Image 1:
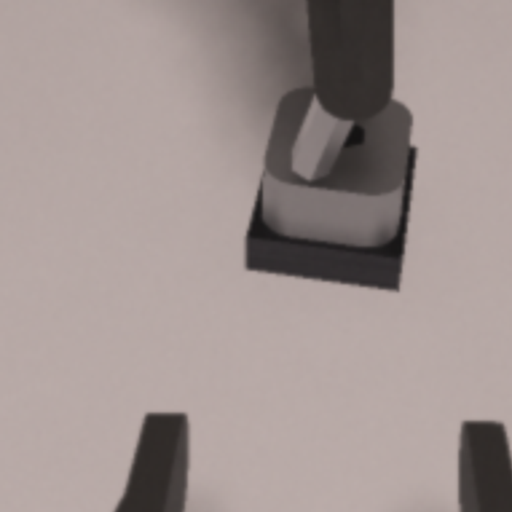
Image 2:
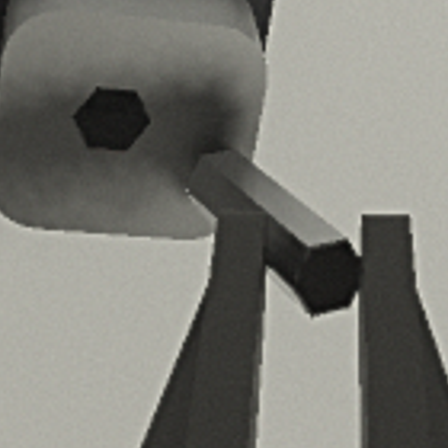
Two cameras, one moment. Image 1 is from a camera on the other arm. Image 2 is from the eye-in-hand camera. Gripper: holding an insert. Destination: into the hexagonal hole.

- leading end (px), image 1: (310, 163)
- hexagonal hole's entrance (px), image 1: (345, 133)
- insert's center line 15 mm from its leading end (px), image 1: (328, 121)
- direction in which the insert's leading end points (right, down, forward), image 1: [-0.24, 0.55, 0.80]
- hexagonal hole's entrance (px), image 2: (112, 120)
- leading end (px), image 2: (218, 182)
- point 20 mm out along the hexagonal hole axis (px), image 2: (117, 211)
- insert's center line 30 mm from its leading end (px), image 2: (324, 273)
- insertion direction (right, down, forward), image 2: [-0.15, -0.30, 0.94]
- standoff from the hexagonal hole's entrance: 2.4 mm
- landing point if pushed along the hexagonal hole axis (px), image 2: (216, 171)
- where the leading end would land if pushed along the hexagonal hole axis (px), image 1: (309, 172)

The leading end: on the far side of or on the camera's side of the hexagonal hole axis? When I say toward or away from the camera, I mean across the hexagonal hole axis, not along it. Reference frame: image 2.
far side

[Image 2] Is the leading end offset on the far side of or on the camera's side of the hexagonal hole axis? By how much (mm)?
far side, 8.5 mm

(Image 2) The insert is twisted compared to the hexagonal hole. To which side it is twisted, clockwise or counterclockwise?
Counterclockwise

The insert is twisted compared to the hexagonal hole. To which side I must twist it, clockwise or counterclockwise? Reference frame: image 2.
Clockwise

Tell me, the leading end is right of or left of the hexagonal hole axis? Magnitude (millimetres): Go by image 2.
right, 11.4 mm

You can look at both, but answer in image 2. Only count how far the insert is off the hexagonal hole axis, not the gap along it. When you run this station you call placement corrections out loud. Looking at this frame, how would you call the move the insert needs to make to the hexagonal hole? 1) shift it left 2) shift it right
1

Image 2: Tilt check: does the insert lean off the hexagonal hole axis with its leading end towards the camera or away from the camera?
away

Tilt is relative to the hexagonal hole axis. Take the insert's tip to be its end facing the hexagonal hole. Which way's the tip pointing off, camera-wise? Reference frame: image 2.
Away from the camera.

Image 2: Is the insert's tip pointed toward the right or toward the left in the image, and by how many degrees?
Toward the left, 16.4°

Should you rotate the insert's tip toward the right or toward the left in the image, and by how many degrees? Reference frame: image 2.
Toward the right, 16.4°

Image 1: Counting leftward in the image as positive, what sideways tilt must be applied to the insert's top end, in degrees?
11.4°
